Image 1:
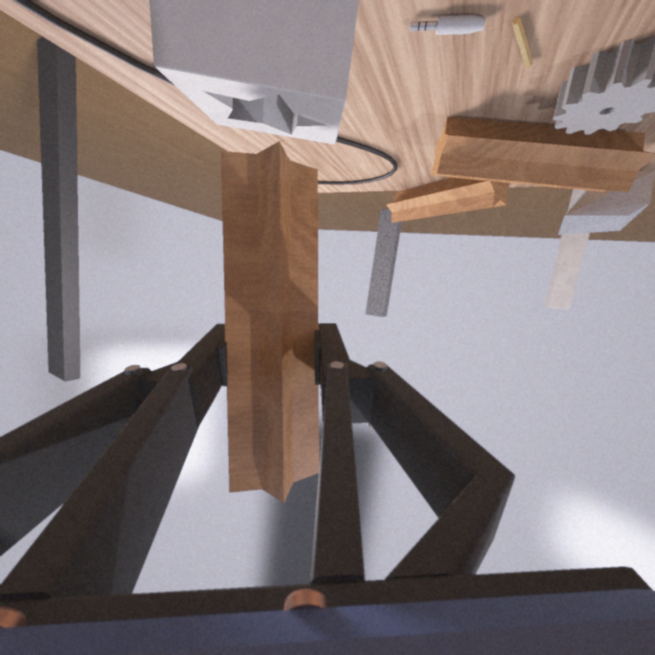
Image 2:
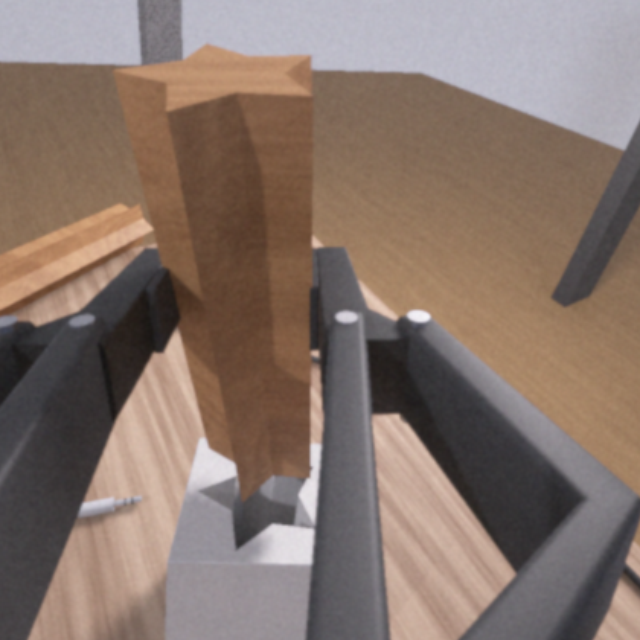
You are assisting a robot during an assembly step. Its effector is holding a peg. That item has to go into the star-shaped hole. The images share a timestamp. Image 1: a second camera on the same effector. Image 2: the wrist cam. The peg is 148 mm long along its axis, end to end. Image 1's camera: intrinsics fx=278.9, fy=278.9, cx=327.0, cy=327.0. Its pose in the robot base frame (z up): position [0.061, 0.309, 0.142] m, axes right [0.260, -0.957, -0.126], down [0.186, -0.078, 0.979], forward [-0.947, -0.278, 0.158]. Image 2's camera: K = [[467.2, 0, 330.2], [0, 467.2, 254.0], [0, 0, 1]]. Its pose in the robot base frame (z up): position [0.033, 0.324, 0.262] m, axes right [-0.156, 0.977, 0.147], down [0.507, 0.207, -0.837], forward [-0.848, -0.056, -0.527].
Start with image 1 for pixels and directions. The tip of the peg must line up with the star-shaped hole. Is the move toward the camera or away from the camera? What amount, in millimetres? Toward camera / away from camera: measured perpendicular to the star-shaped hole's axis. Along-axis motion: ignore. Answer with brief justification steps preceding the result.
Image 1: tip at (269, 168), star-shaped hole at (267, 115)
Image 2: tip at (264, 447), star-shaped hole at (263, 493)
Let g be the gap along the axis, d the offset away from image 1's camera, and s the offset to the right in image 1
s ≈ 2.1 mm
In image 1 it looks 19.5 mm out along the axis: 0.97 g + 0.25 d = 19.5
In image 2 it looks 16.7 mm out along the axis: 0.67 g + 0.73 d + 0.1 s = 16.7
Solving: g = 18.7 mm, d = 5.4 mm
Final answer: Toward, 5.4 mm
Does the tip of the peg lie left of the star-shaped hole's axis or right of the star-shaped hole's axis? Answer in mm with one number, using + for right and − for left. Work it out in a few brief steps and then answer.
Tip at (269, 168), star-shaped hole at (267, 115)
Gap along the axis ≈ 18.8 mm
Pushed straight in, it lands at (272, 120)
Its miss has a component of 5.1 px right
Scale that way ≈ 2.41 px/mm
Offset = 5.1 / 2.41 = 2.1 mm
Final answer: 2.1
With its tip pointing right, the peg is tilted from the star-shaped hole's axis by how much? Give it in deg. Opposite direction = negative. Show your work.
Tip at (269, 168)
50 mm back along its center line: (271, 276)
If it were straight, that would be at (263, 274)
The difference has a component of 6.8 px right
At about 2.03 px/mm, that's 6.8 / 2.03 = 3.3 mm
Its back end leans asin(3.3 / 50) = 4° that way, so its tip points left
Final answer: -4
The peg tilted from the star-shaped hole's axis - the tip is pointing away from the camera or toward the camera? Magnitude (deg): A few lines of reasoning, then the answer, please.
If it were straight, the peg would be seen about 83° from end-on
It's seen about 64° from end-on
Its back end leans 83 - 64 = 19° toward the camera, so its tip points away from the camera
Final answer: Away, 19°
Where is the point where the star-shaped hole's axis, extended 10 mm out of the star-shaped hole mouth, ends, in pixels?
(266, 142)
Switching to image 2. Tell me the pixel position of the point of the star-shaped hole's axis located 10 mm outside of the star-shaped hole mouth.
(265, 474)
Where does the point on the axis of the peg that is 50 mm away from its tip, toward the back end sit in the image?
(256, 369)
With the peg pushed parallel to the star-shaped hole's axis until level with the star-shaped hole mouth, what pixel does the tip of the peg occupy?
(261, 482)
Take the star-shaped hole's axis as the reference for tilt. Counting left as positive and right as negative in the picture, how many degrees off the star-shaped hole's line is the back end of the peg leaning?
6°
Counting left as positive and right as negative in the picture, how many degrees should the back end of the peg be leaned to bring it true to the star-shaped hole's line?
-6°
